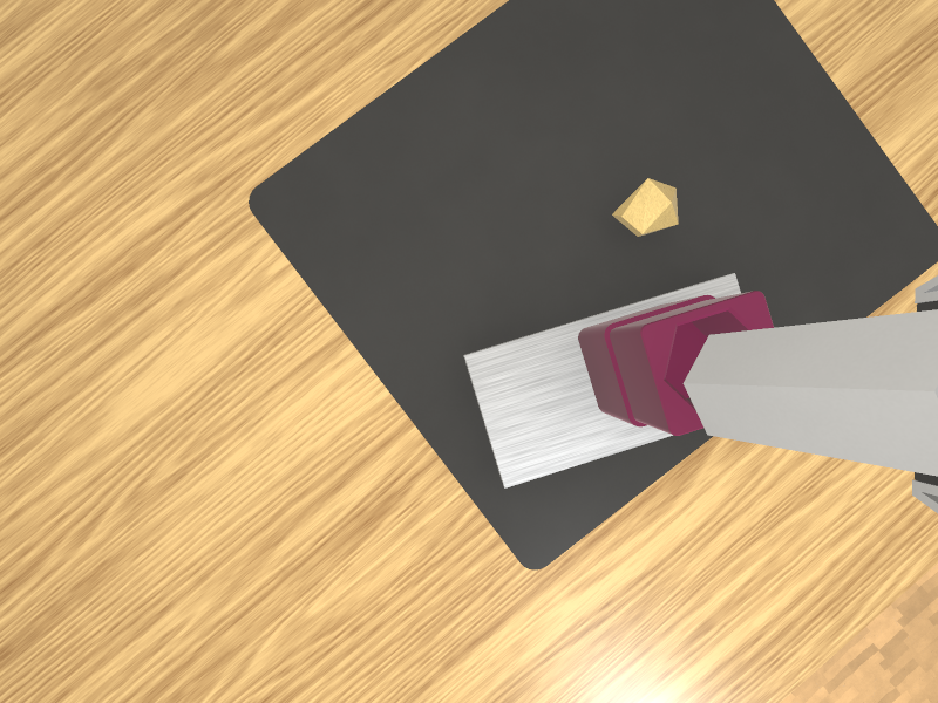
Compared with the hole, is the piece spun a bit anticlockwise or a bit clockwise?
clockwise
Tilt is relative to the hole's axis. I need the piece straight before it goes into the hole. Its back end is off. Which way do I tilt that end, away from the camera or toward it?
Toward the camera.
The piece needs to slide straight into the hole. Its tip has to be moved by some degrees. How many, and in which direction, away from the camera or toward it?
11 degrees, away from the camera.
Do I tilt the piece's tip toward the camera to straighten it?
No.
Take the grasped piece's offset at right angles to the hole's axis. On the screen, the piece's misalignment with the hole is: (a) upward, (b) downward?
(b) downward
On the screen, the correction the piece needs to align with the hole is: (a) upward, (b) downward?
(a) upward
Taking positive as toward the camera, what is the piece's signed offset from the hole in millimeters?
+5 mm
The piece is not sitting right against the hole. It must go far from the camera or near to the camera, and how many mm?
Far from the camera, by 5 mm.
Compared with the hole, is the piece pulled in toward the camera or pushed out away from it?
Pulled in
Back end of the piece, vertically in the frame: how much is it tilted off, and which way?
4°, up
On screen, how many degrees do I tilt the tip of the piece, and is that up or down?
4°, up
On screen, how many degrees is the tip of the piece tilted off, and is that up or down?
4°, down
